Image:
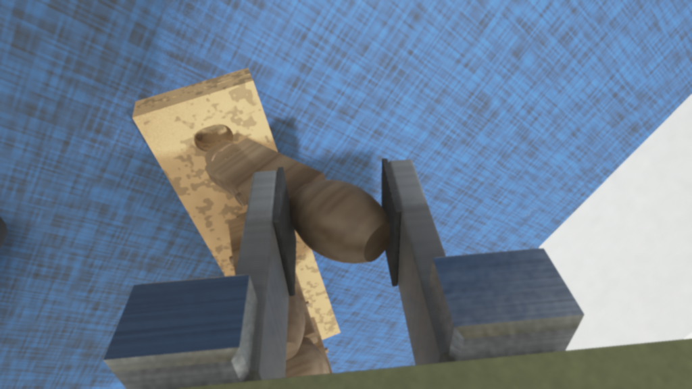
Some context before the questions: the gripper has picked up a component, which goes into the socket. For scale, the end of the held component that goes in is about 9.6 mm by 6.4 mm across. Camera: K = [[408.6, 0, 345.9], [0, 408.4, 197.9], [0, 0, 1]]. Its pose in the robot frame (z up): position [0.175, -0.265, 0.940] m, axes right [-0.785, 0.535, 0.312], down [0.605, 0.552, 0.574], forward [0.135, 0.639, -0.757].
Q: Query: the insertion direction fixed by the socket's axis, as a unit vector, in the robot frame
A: [0.00, 0.00, -1.00]
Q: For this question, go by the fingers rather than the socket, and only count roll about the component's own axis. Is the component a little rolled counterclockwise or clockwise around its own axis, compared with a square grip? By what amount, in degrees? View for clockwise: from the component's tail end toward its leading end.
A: 12° counterclockwise
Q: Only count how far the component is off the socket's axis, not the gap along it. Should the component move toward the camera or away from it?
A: toward
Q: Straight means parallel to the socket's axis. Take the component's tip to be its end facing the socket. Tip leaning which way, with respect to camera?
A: Away from the camera.
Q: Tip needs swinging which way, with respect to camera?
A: Toward the camera.
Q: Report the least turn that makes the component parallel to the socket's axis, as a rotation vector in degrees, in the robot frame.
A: [12, 25, 0]
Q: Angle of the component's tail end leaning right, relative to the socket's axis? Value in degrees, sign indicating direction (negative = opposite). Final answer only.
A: 27
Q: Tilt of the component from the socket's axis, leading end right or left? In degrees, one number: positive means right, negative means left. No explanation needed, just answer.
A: -27
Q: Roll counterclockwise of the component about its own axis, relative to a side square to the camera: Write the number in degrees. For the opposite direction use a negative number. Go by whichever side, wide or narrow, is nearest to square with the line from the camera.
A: -29
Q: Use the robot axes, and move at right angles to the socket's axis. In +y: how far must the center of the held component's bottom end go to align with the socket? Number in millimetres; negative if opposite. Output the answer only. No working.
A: -2.0
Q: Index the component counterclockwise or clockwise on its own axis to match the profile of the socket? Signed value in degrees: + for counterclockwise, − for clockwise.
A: -2
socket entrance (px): (213, 138)
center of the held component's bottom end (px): (219, 153)
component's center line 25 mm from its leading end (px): (274, 184)
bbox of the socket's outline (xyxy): [194, 124, 233, 151]
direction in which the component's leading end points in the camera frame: [-0.72, -0.36, 0.60]
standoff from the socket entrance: 6.3 mm
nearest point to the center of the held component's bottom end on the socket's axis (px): (215, 148)
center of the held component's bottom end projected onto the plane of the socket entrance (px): (218, 143)
